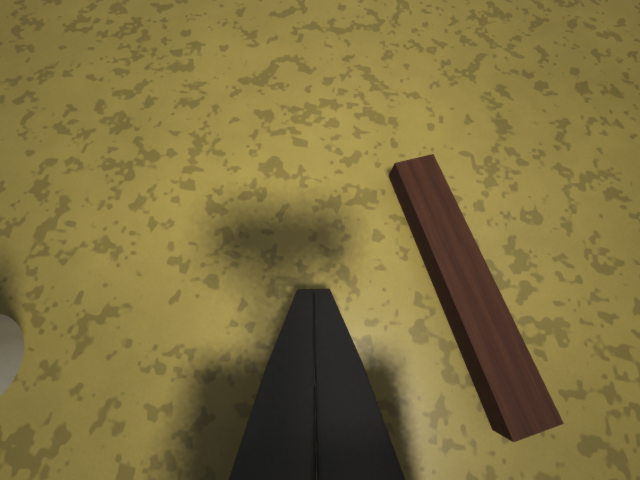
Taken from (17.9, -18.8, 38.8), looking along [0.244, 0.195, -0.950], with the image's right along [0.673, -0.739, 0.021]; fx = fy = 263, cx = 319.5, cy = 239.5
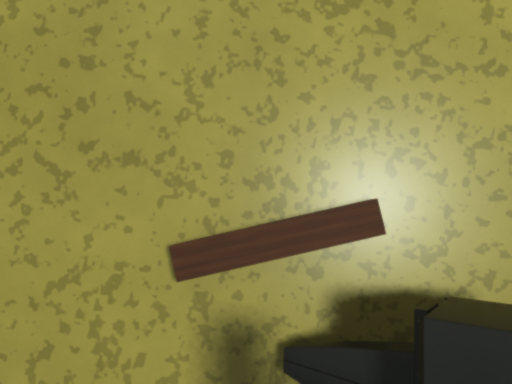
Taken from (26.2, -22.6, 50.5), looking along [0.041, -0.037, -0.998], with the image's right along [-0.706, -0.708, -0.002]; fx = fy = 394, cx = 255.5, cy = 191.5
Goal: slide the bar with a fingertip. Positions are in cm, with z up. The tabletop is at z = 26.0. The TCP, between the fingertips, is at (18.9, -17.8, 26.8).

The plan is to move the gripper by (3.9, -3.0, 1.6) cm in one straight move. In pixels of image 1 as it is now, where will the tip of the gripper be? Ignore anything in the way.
(432, 268)

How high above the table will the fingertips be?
2.4 cm

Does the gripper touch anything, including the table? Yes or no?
No
